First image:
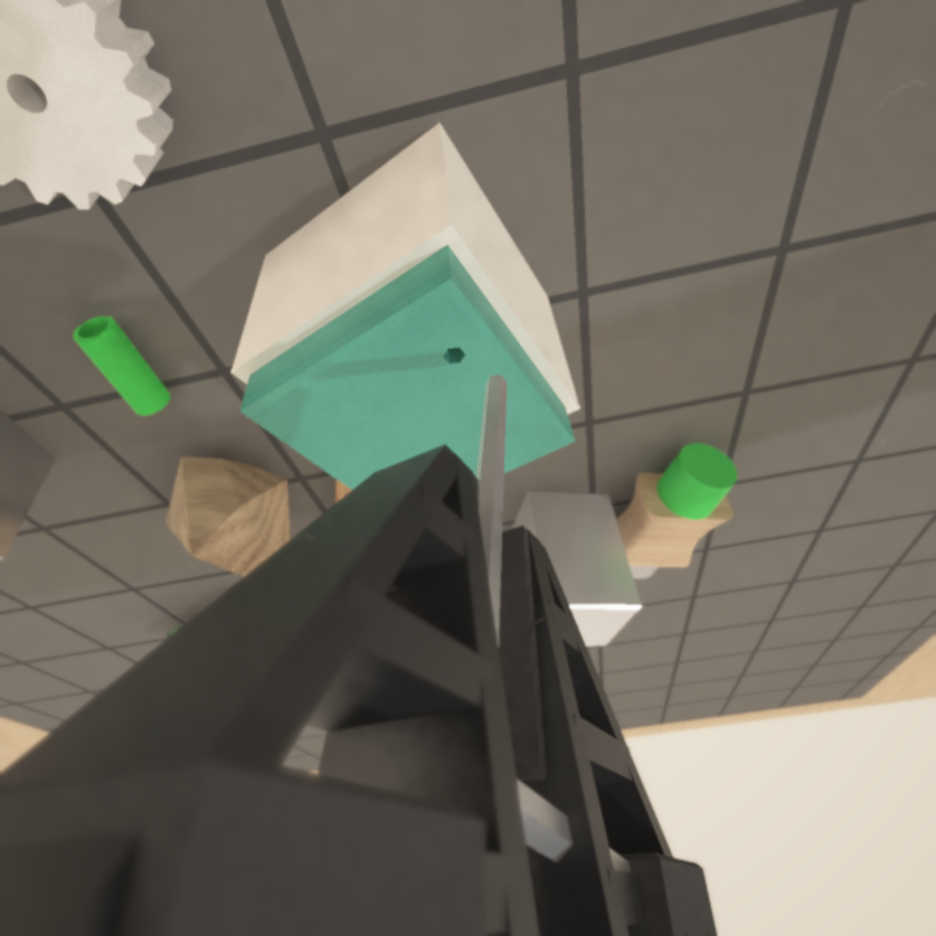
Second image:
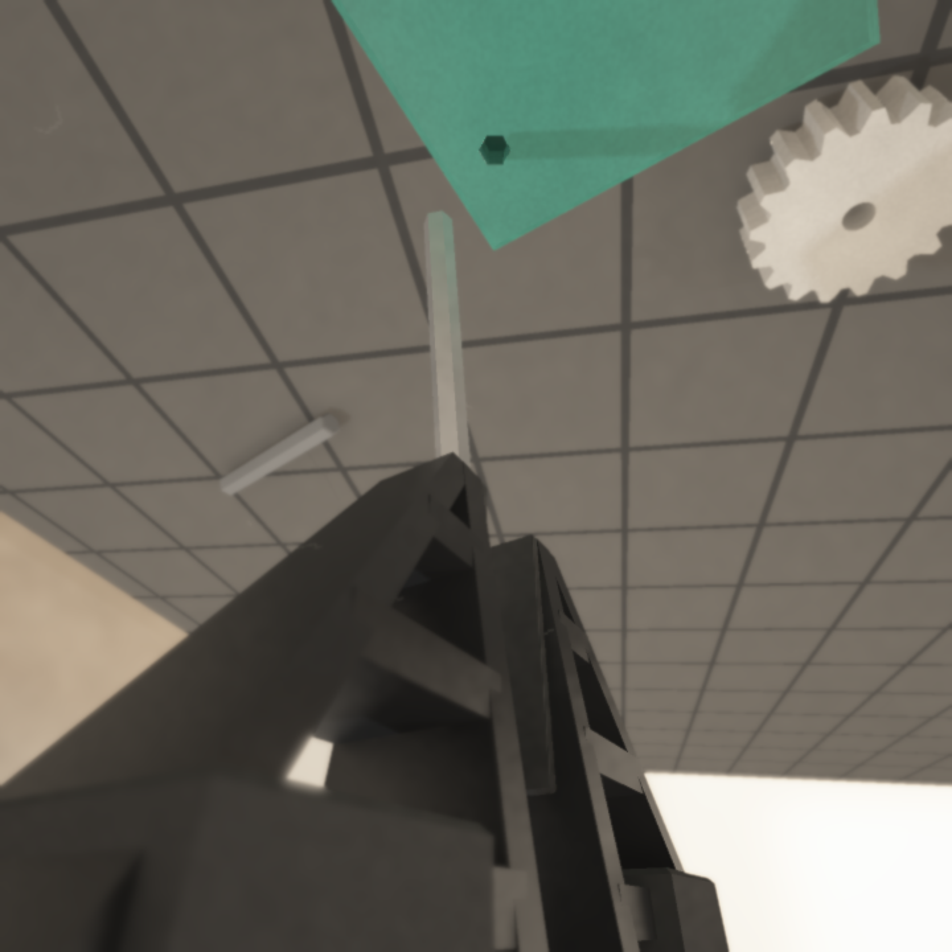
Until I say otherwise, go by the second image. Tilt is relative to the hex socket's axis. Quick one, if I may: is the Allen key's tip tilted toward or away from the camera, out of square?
Toward

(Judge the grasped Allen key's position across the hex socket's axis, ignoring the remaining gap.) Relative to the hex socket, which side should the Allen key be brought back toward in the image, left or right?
Right

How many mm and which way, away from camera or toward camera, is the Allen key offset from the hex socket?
5 mm away from the camera.

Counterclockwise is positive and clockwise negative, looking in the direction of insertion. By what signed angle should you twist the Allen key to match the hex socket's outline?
-6°

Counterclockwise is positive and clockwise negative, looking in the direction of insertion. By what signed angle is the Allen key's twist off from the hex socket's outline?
+6°

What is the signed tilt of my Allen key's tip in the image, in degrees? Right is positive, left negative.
-11°
